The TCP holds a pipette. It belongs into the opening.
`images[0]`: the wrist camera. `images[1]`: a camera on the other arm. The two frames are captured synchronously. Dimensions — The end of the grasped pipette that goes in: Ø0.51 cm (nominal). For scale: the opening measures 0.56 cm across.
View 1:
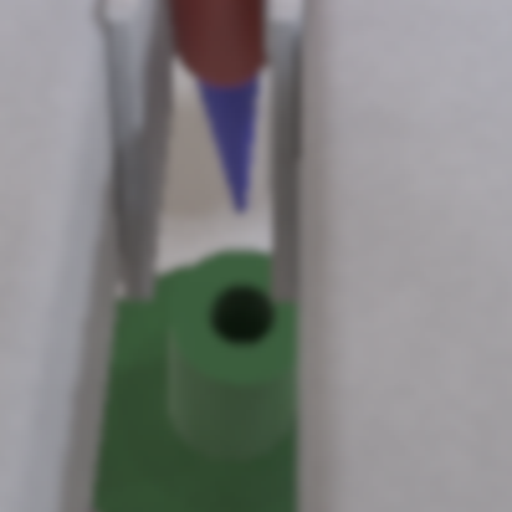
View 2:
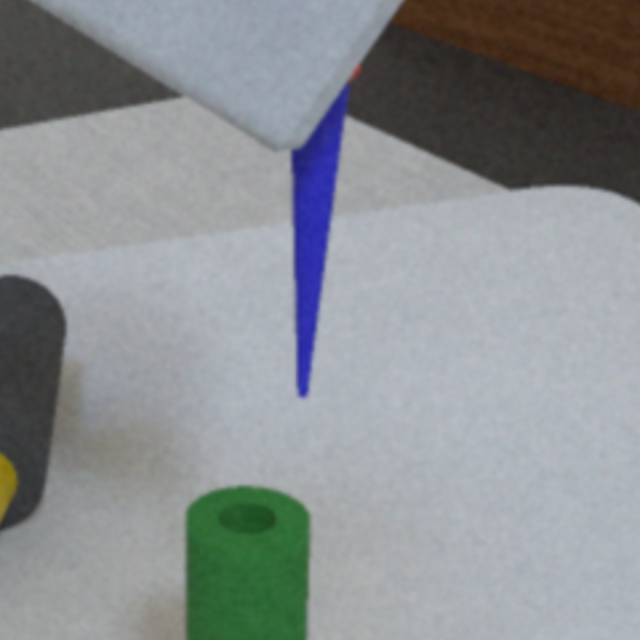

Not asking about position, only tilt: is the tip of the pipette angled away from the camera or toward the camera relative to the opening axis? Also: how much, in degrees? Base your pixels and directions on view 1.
toward, 1 deg

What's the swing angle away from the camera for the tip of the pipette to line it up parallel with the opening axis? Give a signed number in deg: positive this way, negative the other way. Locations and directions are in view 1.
1

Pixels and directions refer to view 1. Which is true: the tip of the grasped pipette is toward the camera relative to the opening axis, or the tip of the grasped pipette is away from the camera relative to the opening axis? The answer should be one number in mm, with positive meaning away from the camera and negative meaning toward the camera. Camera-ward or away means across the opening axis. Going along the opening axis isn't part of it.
4.8

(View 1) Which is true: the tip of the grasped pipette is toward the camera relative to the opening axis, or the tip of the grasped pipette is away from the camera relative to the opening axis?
away

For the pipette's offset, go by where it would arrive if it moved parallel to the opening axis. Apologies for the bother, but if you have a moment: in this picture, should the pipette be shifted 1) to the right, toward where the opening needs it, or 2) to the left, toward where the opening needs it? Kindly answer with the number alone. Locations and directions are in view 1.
1

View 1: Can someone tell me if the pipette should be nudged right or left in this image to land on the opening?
It should be nudged right.
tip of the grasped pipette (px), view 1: [240, 208]
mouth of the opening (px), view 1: [242, 315]
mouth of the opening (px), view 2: [247, 518]
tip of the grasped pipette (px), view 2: [302, 395]
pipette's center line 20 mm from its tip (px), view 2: [313, 186]
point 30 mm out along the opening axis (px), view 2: [251, 227]
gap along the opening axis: 13.1 mm
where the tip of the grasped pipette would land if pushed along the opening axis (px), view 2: [298, 517]
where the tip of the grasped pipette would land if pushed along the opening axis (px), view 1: [235, 260]
